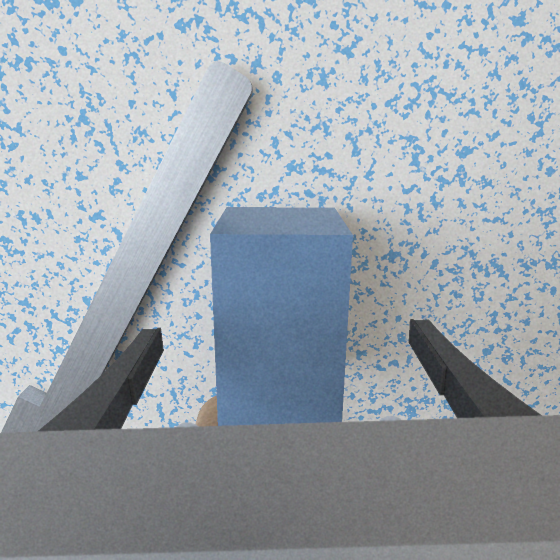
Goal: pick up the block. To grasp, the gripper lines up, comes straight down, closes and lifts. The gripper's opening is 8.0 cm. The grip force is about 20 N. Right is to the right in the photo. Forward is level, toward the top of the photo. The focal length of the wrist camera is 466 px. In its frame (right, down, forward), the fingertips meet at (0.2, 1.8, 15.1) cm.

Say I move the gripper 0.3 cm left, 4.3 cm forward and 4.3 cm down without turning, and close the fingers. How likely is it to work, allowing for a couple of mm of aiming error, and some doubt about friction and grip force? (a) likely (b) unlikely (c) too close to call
b
